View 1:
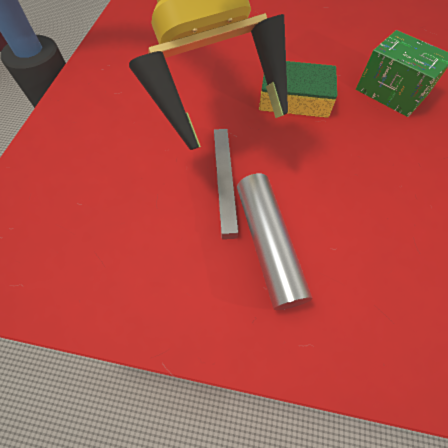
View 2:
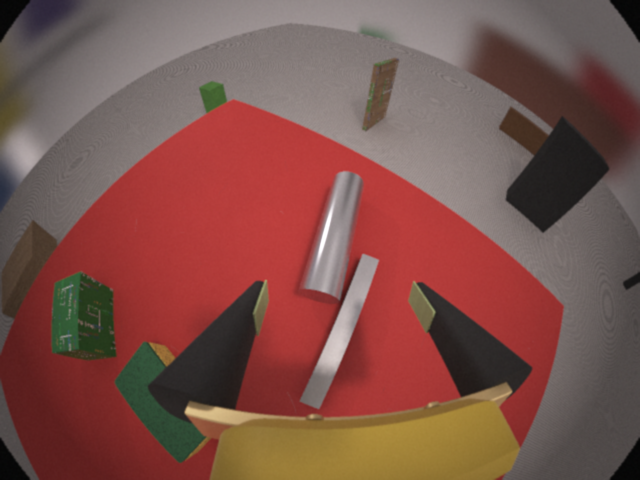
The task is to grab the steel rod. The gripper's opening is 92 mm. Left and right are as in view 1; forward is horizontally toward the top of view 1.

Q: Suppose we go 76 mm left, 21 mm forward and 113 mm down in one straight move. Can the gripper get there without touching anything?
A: No.
